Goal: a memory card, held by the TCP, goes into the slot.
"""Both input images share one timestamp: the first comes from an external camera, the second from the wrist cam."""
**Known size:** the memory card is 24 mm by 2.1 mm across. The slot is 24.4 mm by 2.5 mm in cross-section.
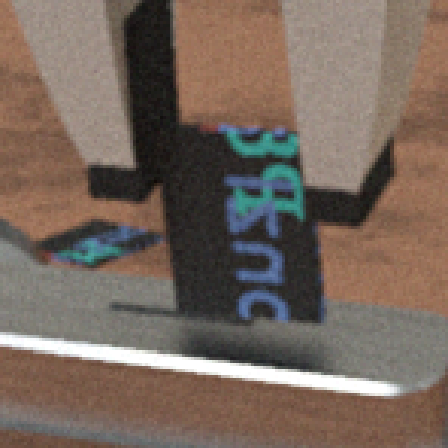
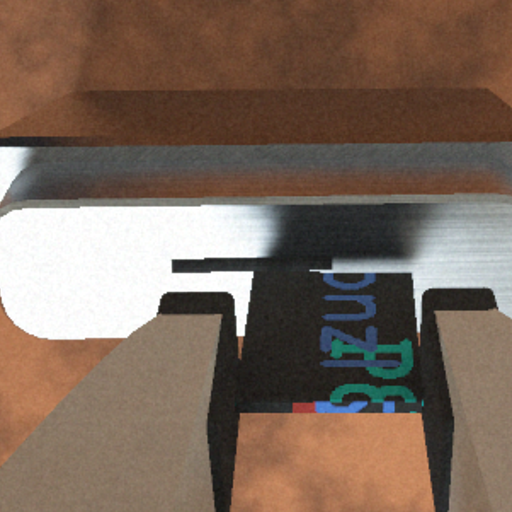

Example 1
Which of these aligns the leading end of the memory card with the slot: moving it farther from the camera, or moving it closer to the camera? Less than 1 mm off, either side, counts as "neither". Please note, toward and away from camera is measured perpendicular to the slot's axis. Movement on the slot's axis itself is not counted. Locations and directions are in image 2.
neither

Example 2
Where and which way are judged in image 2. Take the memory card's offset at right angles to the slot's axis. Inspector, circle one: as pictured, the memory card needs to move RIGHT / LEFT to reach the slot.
Left

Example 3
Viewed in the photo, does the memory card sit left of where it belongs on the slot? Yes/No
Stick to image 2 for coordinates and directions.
No

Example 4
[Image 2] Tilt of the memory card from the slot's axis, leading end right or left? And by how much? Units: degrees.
right, 1 degree

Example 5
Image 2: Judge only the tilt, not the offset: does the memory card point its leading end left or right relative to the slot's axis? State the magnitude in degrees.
right, 1 degree

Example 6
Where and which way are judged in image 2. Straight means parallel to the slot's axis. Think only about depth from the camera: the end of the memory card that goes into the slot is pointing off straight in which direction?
Toward the camera

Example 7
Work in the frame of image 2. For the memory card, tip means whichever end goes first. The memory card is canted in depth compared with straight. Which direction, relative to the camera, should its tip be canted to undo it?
Away from the camera
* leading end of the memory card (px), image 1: x=251, y=314
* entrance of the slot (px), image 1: x=180, y=314
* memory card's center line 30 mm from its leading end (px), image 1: x=231, y=141
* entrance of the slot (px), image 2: x=252, y=264
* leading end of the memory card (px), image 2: x=333, y=277
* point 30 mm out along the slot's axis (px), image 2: x=240, y=375
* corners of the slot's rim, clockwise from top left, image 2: x=170, y=258, x=332, y=256, x=332, y=270, x=172, y=273
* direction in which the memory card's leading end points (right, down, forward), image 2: [-0.03, -0.61, 0.80]
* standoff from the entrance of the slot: 2.2 mm
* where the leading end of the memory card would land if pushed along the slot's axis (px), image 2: x=332, y=270
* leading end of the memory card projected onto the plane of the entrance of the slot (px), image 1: x=251, y=327

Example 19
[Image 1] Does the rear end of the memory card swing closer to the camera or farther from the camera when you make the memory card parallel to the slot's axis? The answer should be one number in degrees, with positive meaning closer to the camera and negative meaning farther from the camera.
-1

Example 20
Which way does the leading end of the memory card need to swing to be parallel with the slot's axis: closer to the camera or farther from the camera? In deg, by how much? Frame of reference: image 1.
closer, 1 degree
